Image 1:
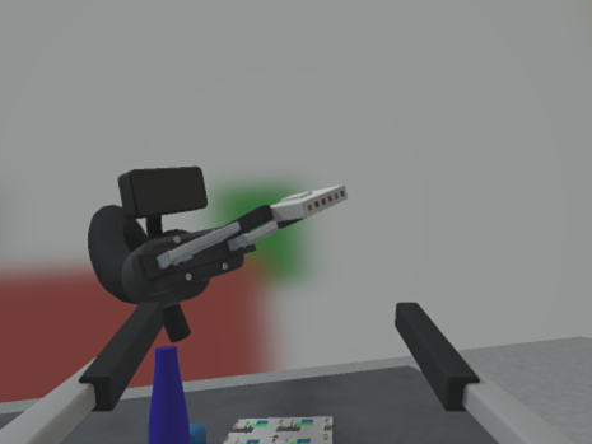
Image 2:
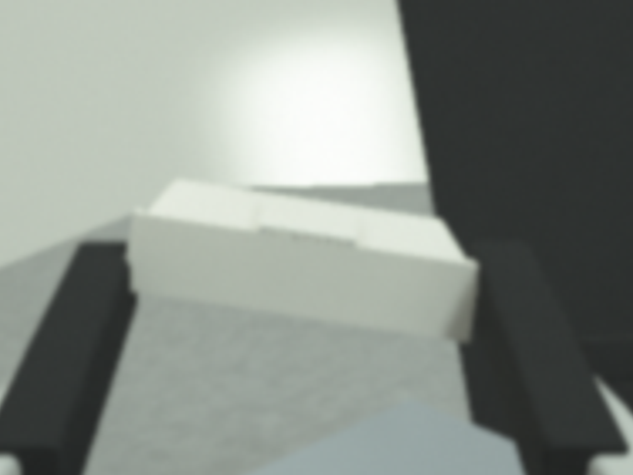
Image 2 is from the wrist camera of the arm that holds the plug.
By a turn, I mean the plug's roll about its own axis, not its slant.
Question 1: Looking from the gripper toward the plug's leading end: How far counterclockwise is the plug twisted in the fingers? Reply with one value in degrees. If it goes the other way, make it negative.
-9

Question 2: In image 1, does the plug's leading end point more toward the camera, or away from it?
toward
